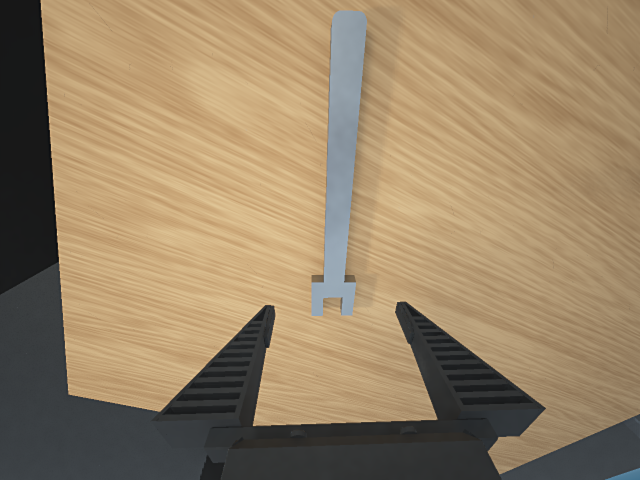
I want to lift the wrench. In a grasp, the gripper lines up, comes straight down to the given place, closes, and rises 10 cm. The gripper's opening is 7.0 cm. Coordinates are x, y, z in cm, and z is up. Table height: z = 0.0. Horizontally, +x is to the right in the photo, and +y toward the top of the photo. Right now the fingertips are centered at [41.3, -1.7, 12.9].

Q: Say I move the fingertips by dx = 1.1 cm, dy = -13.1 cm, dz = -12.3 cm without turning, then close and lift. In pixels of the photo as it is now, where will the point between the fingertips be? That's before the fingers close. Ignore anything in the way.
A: [332, 310]

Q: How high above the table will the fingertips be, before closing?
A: 0.6 cm

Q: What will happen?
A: It swings in the fingers, since they grip too far from its center of mass.
